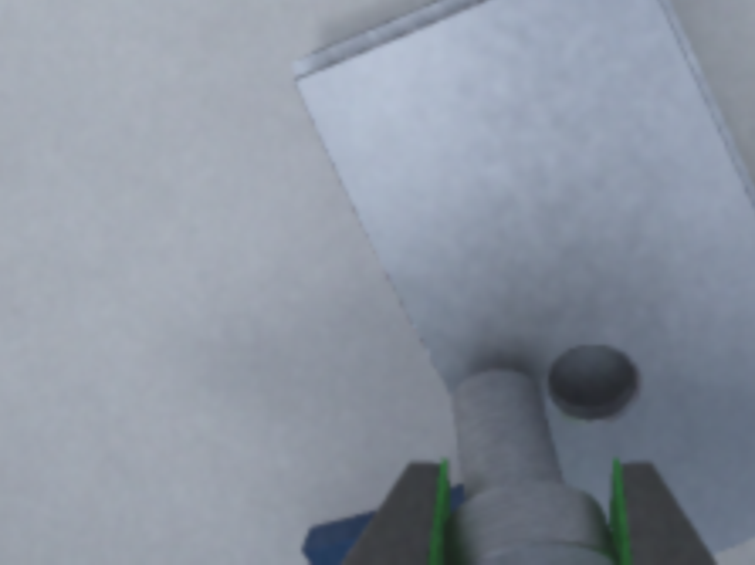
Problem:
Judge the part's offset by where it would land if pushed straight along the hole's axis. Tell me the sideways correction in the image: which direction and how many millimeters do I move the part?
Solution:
Right, 16.0 mm
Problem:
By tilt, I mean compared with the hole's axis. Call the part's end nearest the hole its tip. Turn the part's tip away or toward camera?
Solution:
away
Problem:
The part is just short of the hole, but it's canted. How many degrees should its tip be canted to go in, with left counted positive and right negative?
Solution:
-9°
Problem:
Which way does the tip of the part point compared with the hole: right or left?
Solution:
Left
